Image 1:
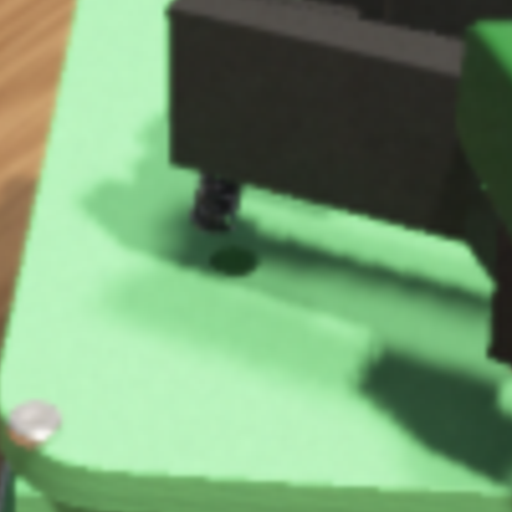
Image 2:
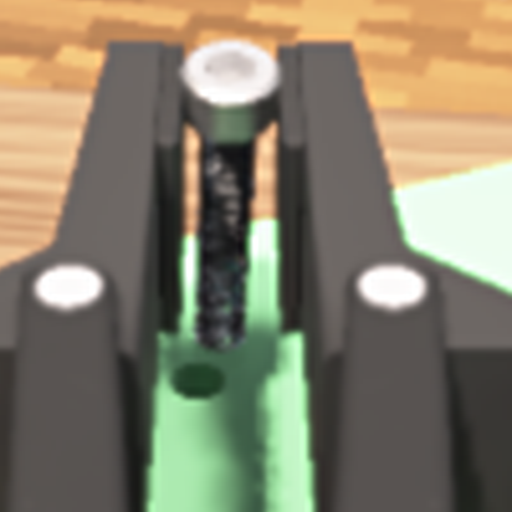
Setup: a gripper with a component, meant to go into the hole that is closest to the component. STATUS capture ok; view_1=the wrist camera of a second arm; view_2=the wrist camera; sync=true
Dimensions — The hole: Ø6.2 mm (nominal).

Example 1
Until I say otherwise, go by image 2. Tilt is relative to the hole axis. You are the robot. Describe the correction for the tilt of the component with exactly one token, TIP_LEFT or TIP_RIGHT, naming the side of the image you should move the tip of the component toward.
TIP_RIGHT
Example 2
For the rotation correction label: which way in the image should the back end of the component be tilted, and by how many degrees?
Left, 2°
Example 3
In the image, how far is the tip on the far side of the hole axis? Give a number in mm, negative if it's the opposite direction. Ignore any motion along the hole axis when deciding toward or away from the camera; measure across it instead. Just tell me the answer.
4
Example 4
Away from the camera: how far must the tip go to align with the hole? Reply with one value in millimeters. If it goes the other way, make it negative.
-4
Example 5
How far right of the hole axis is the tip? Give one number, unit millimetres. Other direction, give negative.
2
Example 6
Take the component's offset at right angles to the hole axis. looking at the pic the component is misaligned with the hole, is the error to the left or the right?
to the right
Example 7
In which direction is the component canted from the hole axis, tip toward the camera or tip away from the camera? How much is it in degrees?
Away, 8°
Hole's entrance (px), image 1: (234, 261)
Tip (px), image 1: (212, 221)
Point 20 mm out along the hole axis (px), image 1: (242, 124)
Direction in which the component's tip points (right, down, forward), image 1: [-0.09, 0.84, 0.54]
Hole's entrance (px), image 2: (197, 381)
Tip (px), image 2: (219, 334)
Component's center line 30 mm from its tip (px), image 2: (229, 122)
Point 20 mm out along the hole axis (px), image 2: (194, 231)
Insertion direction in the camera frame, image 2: [0.00, 0.88, 0.47]
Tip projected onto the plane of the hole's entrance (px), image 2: (219, 356)
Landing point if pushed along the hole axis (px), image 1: (211, 242)
